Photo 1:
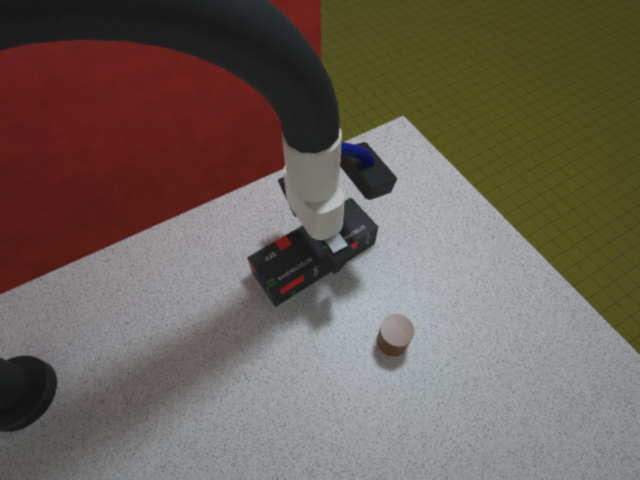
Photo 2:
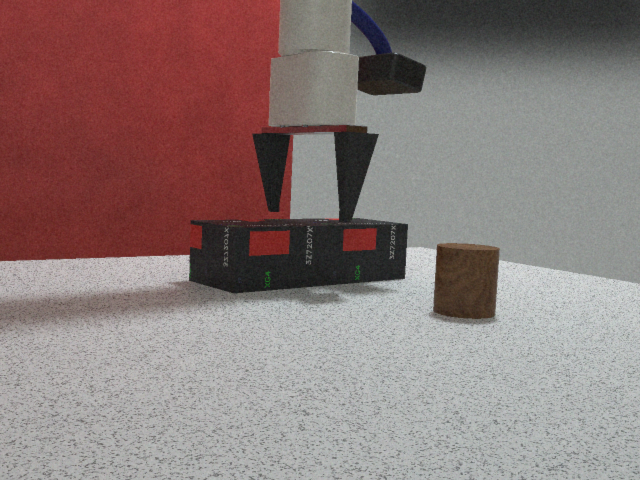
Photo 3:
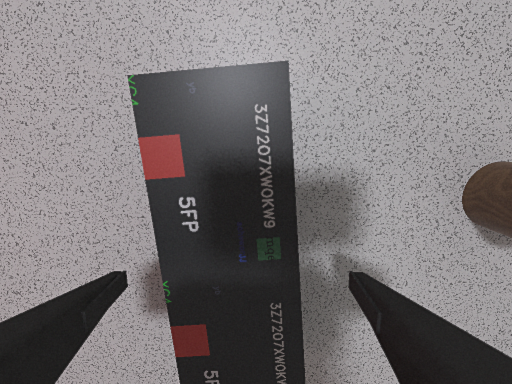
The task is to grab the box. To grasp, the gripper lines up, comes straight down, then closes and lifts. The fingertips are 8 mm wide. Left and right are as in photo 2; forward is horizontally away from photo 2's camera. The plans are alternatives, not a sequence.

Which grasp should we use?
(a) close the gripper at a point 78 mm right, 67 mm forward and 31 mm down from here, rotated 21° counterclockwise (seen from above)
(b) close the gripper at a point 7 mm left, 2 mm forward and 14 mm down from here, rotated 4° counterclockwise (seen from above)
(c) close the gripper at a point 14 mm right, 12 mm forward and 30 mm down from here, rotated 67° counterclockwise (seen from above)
(b)

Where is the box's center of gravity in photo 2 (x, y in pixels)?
(303, 251)
